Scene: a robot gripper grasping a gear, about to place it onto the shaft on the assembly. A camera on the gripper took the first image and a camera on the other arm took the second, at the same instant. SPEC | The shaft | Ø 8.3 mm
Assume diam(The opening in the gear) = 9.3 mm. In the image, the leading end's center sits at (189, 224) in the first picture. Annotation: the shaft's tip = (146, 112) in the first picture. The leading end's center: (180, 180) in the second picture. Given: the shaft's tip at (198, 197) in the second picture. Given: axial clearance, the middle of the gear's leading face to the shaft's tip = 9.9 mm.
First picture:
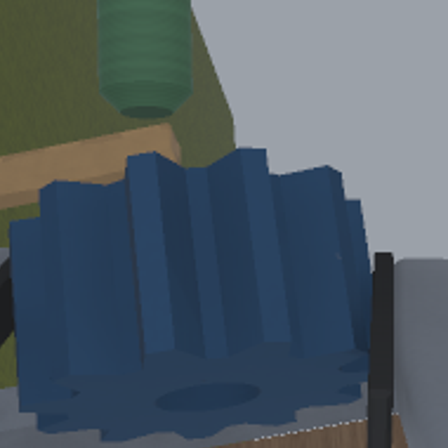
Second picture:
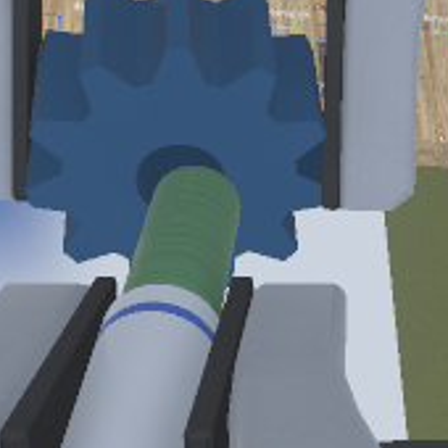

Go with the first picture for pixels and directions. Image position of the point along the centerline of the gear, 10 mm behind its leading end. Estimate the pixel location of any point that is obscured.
(200, 328)
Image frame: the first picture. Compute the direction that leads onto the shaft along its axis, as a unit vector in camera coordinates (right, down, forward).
[-0.04, -1.00, 0.08]
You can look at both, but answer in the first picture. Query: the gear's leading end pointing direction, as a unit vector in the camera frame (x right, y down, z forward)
[-0.15, -0.94, 0.30]
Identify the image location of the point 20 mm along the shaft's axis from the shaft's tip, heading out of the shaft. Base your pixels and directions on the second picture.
(218, 118)
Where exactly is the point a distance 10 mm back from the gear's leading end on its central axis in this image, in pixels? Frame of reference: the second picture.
(179, 124)
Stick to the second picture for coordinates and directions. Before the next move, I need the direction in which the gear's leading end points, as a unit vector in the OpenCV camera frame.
[0.11, 0.70, -0.71]
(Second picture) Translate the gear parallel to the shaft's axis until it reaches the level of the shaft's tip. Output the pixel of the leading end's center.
(168, 223)
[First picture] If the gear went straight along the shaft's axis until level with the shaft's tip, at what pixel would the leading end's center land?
(186, 118)
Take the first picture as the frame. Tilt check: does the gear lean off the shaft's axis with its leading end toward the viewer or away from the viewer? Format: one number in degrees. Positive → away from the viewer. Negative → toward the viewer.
14
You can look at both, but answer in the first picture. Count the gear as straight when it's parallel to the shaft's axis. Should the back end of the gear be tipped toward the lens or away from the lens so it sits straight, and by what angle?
Away from the lens, 14°
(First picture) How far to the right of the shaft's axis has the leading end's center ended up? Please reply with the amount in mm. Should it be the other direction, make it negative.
4
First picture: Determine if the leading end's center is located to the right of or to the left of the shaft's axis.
Right
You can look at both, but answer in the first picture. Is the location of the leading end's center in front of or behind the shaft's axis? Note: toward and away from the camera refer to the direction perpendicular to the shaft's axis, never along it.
Behind
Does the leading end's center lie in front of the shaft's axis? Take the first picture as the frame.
No
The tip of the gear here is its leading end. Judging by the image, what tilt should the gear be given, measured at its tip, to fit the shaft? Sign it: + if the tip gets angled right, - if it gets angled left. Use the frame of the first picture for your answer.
4°
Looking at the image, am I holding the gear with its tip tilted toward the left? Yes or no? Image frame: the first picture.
Yes
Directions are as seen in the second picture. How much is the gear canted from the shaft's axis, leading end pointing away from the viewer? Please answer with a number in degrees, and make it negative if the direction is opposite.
11
